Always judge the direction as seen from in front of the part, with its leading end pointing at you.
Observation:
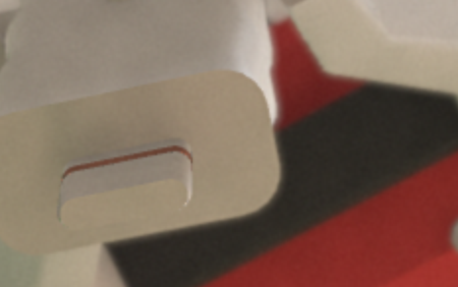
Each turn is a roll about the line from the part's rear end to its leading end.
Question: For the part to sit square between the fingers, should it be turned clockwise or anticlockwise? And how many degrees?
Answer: anticlockwise, 17 degrees
